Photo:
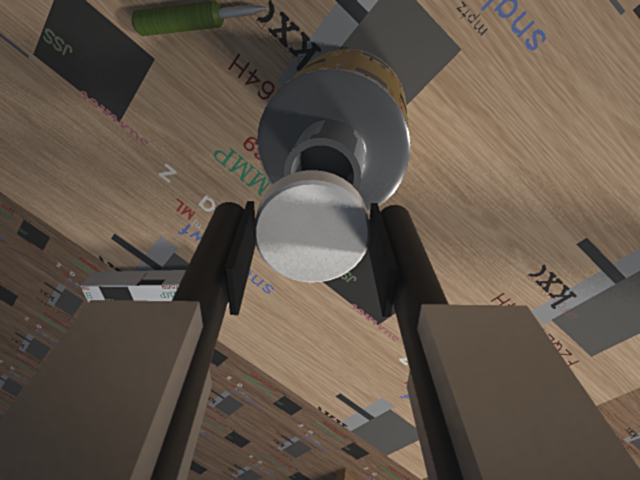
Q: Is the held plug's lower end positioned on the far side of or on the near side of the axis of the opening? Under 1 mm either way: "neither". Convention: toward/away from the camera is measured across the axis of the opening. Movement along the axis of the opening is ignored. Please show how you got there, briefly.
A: Leading end at (312, 200), opening at (322, 176)
Gap along the axis ≈ 23.3 mm
Pushed straight in, it lands at (321, 176)
Its miss has a component of 0.2 px to the near side
Scale that way ≈ 2.23 px/mm
Offset = 0.2 / 2.23 = 0.1 mm
=> neither

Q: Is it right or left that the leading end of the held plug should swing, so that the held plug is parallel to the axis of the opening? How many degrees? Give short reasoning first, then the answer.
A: Leading end at (312, 200)
20 mm back along its center line: (312, 226)
If it were straight, that would be at (302, 227)
The difference has a component of 8.8 px right
At about 3.07 px/mm, that's 8.8 / 3.07 = 2.9 mm
Its back end leans asin(2.9 / 20) = 8° that way, so its leading end points left
=> Right, 8°

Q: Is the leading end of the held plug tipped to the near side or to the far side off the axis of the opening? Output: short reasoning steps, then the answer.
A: Leading end at (312, 200)
20 mm back along its center line: (312, 226)
If it were straight, that would be at (302, 227)
The difference has a component of 3.9 px to the near side
At about 2.62 px/mm, that's 3.9 / 2.62 = 1.5 mm
Its back end leans asin(1.5 / 20) = 4° that way, so its leading end points to the far side
=> Far side
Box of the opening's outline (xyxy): [291, 145, 354, 204]
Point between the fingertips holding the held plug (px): (312, 222)
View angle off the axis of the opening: 24°
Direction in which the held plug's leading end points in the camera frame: [-0.01, -0.50, 0.86]
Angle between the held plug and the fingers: 0°
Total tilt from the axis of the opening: 9°
